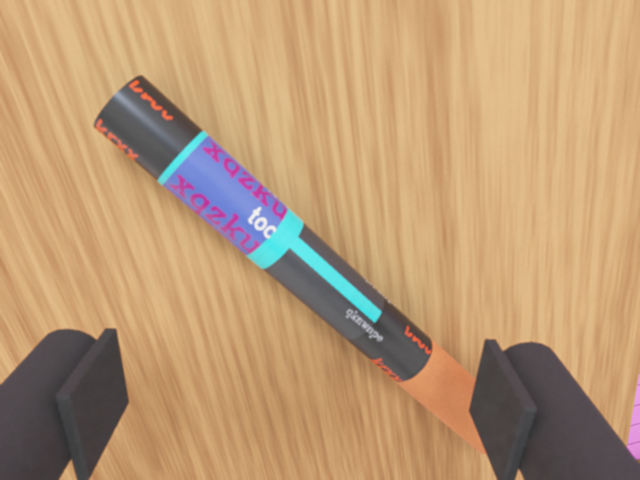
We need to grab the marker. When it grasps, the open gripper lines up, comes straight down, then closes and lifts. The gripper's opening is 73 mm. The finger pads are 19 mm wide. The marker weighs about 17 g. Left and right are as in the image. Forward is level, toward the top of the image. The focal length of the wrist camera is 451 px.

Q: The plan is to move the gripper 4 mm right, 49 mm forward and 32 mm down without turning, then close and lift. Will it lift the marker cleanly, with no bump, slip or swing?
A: No

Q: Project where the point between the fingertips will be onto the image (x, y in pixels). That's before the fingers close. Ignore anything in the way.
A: (320, 107)

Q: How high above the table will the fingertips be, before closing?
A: 7 mm

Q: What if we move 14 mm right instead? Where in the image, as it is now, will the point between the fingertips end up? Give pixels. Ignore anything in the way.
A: (367, 370)

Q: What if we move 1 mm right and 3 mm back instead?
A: (307, 383)

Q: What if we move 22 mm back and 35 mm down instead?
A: (306, 350)

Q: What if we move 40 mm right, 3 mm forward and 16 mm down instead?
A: (471, 317)

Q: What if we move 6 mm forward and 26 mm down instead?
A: (304, 285)

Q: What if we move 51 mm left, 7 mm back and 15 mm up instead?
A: (22, 459)
